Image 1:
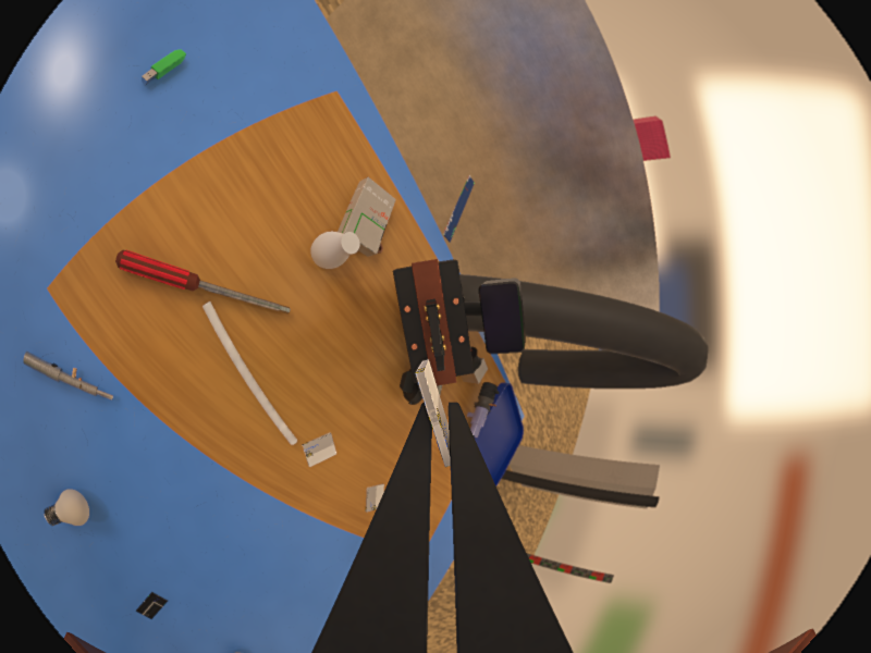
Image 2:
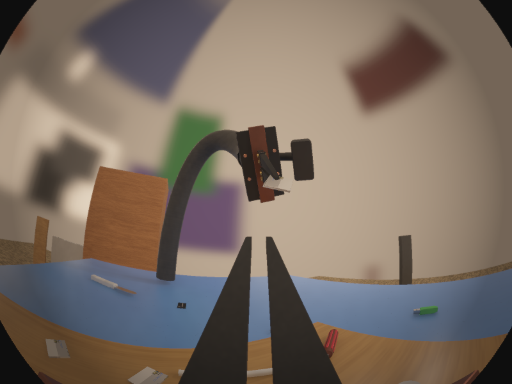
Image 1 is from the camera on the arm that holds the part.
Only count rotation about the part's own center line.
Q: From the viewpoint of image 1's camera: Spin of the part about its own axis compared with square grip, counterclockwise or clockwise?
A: counterclockwise
